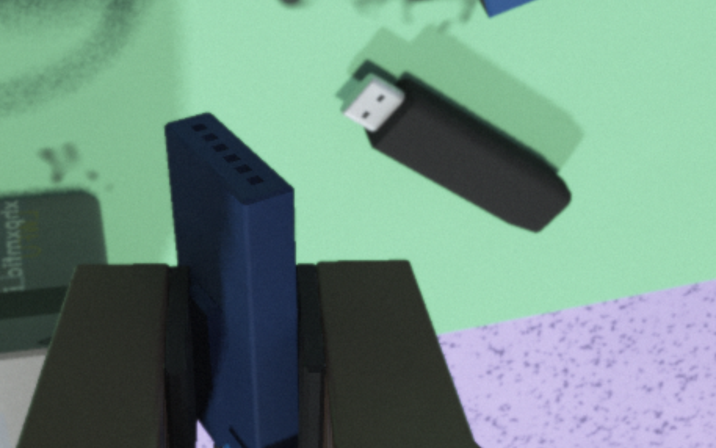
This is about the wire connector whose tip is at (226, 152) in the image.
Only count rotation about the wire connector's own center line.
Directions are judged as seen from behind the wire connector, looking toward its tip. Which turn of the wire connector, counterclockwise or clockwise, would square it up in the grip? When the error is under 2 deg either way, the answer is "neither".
counterclockwise
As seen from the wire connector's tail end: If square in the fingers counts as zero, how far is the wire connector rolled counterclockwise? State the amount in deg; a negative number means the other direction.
-26
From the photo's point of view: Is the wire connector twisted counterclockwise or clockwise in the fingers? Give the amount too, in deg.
counterclockwise, 26 deg
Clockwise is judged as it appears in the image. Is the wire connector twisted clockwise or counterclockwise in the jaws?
counterclockwise
